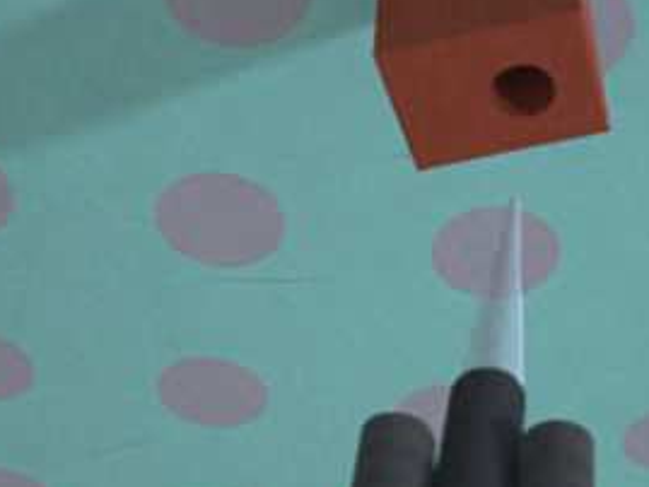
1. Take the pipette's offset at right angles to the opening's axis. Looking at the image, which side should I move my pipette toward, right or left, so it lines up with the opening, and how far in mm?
Right, 2 mm

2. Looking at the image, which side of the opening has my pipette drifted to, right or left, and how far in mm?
Left, 2 mm

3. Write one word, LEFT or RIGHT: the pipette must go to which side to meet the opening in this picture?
RIGHT

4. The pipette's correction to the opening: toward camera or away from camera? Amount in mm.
Toward camera, 20 mm.

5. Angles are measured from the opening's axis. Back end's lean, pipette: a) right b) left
b

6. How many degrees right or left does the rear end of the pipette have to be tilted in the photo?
5° right.

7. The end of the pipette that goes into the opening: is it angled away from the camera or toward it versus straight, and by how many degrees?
Away from the camera, 15°
